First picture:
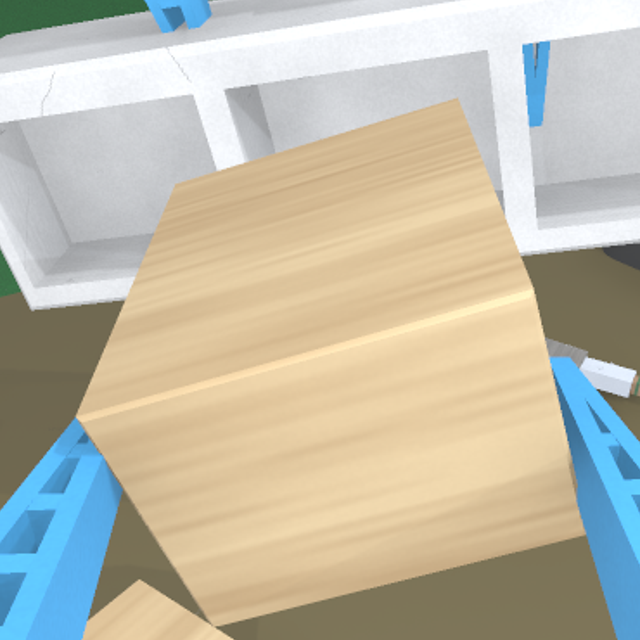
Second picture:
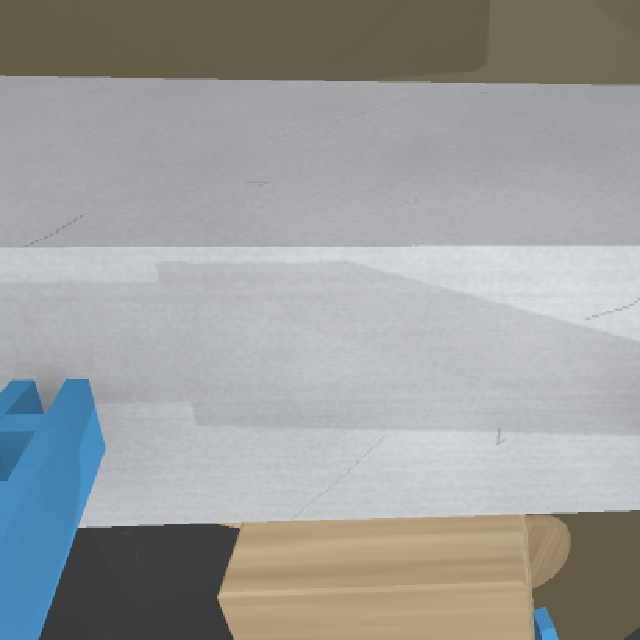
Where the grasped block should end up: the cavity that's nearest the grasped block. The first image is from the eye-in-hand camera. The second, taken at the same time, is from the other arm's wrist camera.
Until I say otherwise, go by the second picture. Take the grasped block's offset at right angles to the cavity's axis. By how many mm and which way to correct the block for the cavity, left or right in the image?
1.8 mm right

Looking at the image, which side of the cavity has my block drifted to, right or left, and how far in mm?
Left, 1.8 mm

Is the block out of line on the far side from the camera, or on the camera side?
On the far side from the camera, 1.9 mm.

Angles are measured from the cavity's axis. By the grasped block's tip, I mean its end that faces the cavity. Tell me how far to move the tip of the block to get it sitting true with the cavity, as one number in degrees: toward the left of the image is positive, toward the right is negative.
-8°
